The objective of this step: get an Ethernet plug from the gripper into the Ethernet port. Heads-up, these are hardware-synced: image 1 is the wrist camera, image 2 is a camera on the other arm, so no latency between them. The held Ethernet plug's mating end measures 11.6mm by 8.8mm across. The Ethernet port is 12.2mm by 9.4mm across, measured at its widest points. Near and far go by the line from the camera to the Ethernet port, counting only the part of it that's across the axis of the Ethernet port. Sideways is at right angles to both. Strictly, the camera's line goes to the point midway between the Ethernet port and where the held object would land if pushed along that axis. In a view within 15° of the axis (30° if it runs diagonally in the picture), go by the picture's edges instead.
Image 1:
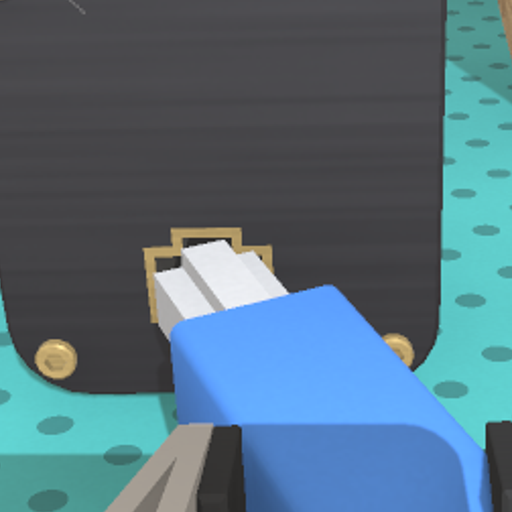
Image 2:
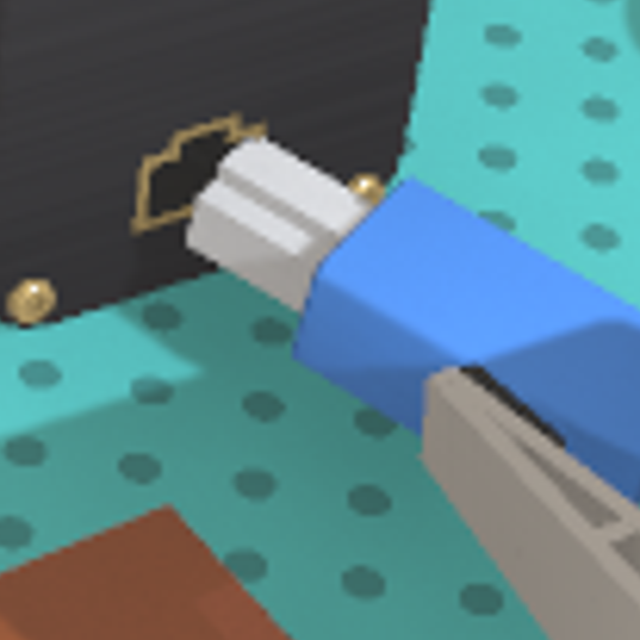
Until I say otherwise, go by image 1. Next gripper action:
Tilt the Ethernet plug's back end 26° to the left, pivoting on its leading end. Move the Ethernet plug 1 mm to the right and 2 mm away from the viewer. Then slide it straight in.
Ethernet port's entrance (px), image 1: (210, 284)
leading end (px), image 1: (205, 287)
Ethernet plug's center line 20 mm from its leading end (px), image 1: (275, 381)
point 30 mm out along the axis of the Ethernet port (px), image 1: (180, 420)
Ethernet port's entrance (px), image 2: (199, 177)
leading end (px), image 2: (221, 189)
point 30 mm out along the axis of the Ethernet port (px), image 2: (363, 362)
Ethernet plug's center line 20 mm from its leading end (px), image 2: (390, 290)
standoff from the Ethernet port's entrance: 4 mm
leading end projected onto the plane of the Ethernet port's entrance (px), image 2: (200, 165)
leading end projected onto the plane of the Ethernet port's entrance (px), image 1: (208, 271)
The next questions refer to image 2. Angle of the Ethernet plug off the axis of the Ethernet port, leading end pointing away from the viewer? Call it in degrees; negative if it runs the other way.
-21
